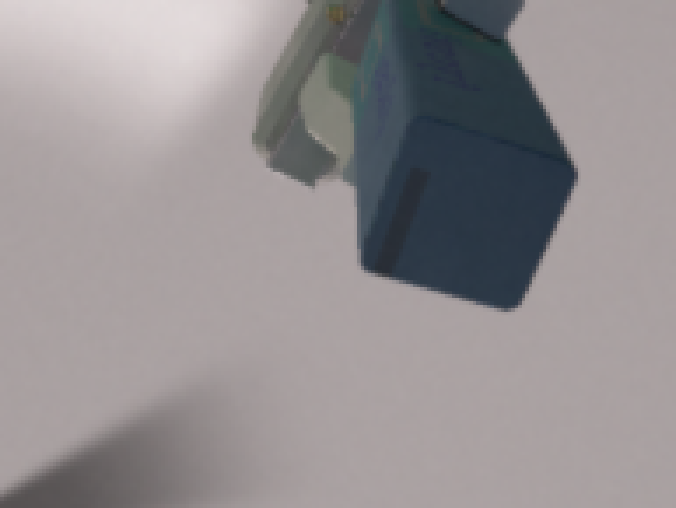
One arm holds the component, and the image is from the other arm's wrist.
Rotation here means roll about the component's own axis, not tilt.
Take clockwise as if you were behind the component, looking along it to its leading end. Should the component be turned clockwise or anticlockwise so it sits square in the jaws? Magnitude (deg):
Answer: Anticlockwise, 11.3°
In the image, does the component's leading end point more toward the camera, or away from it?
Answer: Toward
